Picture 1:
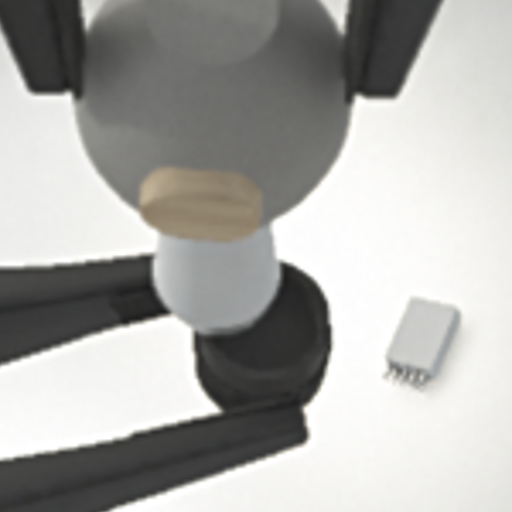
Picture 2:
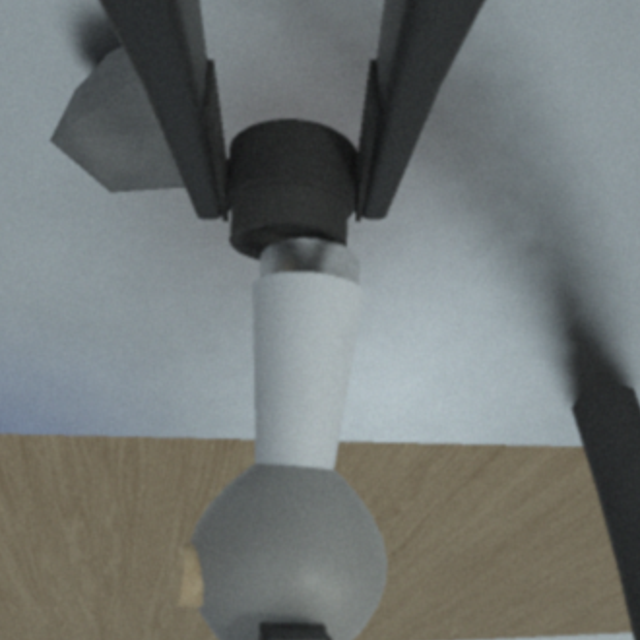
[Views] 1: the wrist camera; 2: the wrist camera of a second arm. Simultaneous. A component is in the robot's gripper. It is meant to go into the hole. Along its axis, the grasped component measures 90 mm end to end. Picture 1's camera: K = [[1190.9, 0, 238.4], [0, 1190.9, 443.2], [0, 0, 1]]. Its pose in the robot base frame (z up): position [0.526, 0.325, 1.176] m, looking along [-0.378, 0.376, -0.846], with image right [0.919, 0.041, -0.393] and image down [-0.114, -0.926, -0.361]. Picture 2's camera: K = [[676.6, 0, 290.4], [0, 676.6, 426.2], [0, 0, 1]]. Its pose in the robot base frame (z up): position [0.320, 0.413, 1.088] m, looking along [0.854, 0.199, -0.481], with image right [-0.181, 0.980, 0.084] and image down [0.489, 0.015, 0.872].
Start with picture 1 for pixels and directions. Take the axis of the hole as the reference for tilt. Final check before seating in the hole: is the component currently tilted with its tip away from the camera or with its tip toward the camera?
It is tilted with its tip 2° away from the camera.

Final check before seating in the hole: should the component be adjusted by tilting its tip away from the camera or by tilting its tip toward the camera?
It should be adjusted by tilting its tip 2° toward the camera.

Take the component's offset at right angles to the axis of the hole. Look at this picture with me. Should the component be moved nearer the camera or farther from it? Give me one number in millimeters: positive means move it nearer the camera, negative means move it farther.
+3.4 mm

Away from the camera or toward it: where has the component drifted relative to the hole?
Away from it

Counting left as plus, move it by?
-10.5 mm

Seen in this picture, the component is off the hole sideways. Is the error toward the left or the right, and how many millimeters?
Toward the left, 10.5 mm
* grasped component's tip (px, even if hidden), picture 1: (217, 286)
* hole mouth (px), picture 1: (265, 316)
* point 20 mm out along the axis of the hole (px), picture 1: (270, 273)
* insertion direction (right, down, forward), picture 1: [-0.03, 0.32, 0.95]
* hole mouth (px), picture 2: (288, 245)
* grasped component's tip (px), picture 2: (311, 257)
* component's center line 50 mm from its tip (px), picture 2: (293, 476)
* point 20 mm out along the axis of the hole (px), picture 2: (283, 326)
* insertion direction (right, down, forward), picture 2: [0.06, -0.99, 0.09]
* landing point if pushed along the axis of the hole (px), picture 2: (312, 232)
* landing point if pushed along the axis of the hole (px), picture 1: (217, 298)

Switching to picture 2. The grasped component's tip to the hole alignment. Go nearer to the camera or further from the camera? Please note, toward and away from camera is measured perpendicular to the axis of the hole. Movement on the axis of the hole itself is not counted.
further

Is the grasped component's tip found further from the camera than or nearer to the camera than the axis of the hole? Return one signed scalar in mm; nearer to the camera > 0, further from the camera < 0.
9.6

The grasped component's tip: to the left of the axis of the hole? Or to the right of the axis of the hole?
right

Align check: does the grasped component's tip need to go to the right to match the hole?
no
